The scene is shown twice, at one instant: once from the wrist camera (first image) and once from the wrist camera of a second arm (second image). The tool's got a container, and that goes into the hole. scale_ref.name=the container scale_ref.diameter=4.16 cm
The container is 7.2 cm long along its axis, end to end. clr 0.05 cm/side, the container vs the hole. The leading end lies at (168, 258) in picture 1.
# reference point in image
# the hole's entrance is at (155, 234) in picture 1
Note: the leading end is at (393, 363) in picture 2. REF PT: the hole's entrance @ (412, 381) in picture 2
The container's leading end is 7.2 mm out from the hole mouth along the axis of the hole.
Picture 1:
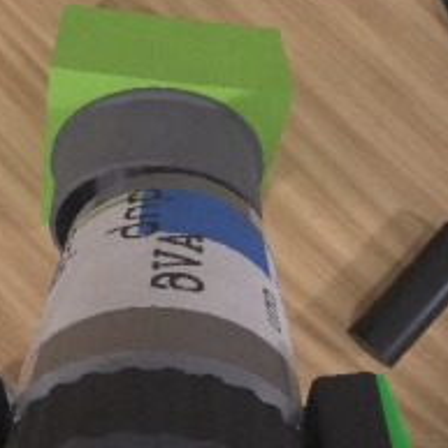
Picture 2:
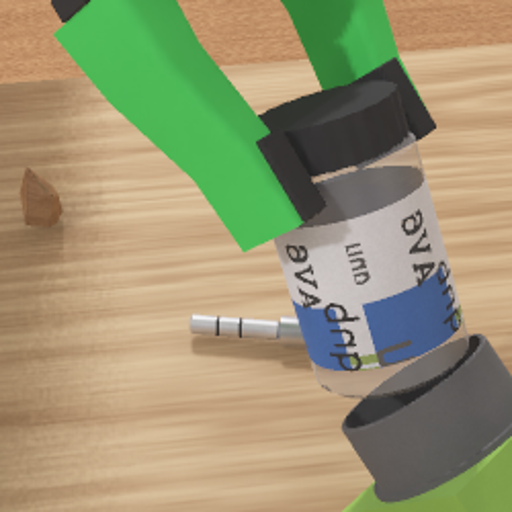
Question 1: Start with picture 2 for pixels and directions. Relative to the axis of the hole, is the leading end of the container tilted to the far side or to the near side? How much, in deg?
15° to the far side
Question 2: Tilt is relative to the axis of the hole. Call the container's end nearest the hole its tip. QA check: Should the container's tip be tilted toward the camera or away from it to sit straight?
The tip should be tilted 15° toward the camera.
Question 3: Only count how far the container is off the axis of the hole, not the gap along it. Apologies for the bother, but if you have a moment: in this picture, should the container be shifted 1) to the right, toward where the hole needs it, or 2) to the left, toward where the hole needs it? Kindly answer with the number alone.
1
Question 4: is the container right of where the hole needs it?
no
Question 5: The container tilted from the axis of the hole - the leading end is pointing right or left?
left
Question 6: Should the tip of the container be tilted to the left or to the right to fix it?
The tip should be tilted to the right.
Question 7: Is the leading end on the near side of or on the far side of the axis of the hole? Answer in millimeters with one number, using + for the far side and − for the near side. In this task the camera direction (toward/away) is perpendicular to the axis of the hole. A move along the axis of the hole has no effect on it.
-2.4
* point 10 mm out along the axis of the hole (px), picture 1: (155, 271)
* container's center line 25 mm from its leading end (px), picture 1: (164, 328)
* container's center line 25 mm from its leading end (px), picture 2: (368, 276)
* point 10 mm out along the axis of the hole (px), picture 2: (391, 349)
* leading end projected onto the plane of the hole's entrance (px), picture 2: (408, 385)
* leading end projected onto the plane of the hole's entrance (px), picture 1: (168, 231)
